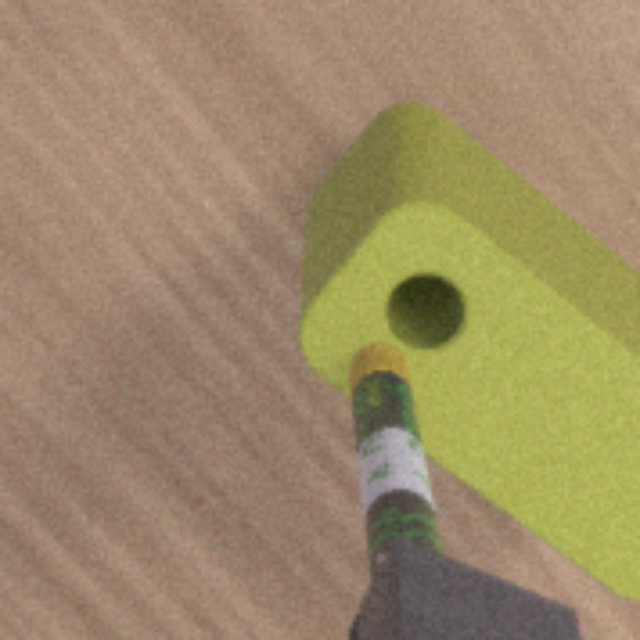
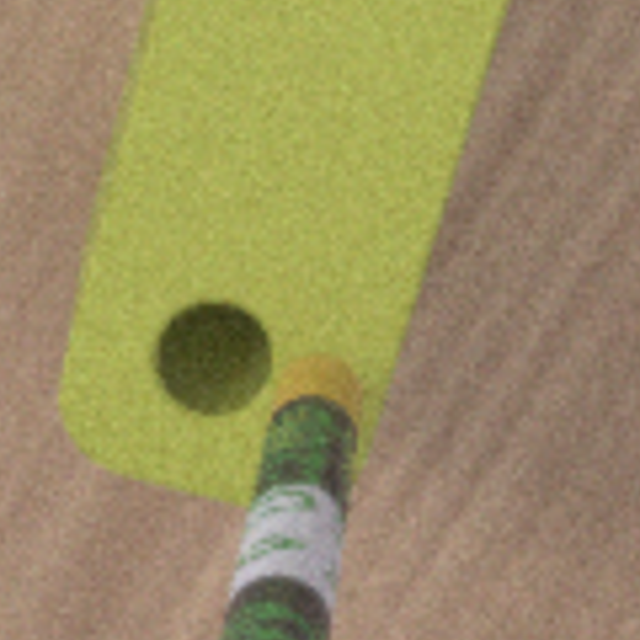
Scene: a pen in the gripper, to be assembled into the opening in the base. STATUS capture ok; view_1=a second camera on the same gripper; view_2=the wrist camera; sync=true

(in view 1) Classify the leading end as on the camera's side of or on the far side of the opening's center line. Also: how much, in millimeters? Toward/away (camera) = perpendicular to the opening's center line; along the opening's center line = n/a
6.6 mm to the far side
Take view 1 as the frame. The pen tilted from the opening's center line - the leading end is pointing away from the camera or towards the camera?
away
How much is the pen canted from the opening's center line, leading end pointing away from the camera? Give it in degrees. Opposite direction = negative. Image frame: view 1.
4
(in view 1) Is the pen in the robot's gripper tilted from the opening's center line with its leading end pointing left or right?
left
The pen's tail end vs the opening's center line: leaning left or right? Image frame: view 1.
right
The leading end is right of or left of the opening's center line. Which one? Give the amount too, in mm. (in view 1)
6.1 mm left
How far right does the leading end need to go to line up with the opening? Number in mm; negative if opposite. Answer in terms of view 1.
6.1
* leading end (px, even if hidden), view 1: [377, 369]
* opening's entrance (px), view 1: [424, 313]
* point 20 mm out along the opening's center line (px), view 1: [430, 375]
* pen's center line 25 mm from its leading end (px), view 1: [387, 437]
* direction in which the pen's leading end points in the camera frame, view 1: [-0.06, -0.44, 0.90]
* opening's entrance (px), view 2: [214, 361]
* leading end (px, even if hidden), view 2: [320, 392]
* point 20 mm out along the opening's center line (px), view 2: [213, 440]
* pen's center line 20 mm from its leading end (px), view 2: [305, 473]
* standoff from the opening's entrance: 0.4 mm
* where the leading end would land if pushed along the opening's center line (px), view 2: [320, 391]
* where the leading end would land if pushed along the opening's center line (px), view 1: [377, 368]
